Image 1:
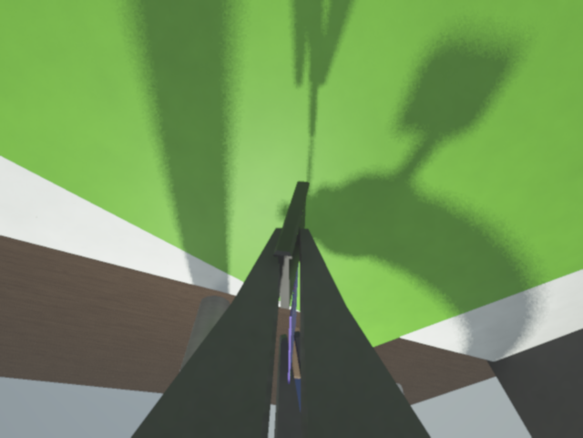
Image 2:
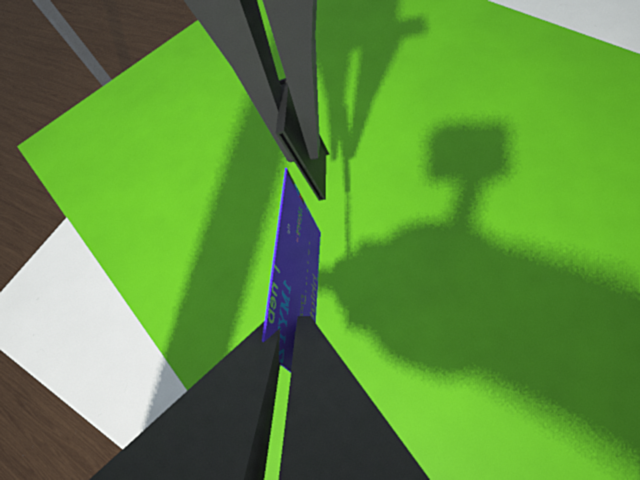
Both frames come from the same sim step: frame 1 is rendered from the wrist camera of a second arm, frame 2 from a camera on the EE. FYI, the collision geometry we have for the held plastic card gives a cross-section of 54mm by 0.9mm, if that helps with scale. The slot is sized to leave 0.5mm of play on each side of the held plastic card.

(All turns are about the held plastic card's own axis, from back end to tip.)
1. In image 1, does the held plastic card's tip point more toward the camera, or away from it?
Toward
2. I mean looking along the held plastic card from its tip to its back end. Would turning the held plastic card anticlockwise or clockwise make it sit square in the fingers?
Anticlockwise
